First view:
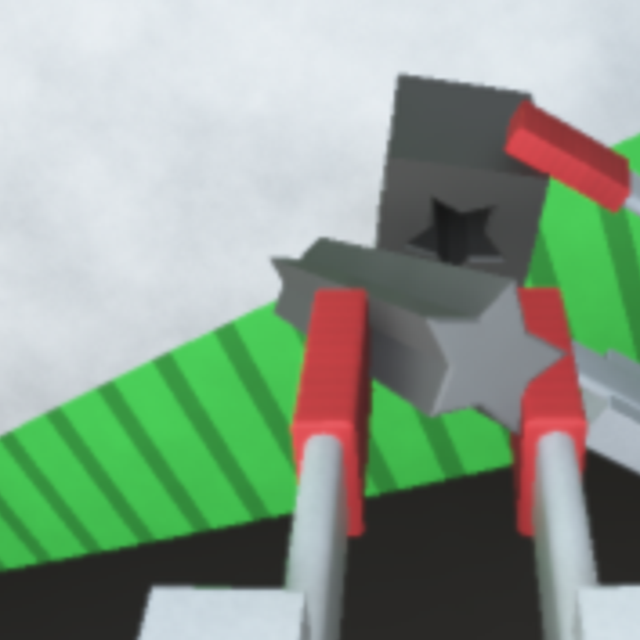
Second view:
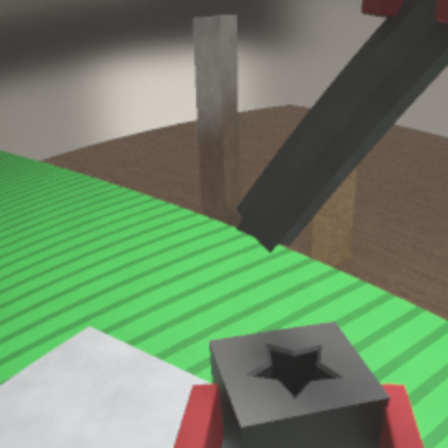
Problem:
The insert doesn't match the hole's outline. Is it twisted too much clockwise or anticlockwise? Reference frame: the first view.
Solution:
anticlockwise

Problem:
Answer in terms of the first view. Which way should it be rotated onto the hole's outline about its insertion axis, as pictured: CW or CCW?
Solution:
CW

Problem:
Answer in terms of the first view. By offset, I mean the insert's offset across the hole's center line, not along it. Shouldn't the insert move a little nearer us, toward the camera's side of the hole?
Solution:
No

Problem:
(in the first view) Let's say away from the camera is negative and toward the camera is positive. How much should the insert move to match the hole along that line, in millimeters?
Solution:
-1.3 mm

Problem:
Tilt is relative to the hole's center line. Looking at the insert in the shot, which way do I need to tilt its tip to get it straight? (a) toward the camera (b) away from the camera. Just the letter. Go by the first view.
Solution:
a

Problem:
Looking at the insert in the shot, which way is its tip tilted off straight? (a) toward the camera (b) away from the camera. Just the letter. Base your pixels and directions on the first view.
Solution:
b

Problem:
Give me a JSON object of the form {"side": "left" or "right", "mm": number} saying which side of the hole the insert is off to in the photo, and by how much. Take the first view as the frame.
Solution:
{"side": "left", "mm": 32.8}

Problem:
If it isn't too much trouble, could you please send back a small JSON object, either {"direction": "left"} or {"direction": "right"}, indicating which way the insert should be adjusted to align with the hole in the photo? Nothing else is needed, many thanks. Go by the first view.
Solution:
{"direction": "right"}

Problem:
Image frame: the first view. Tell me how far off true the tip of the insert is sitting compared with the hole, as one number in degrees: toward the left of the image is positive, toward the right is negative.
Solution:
17°

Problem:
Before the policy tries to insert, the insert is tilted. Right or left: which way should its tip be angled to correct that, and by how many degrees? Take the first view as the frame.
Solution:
Right, 17 degrees
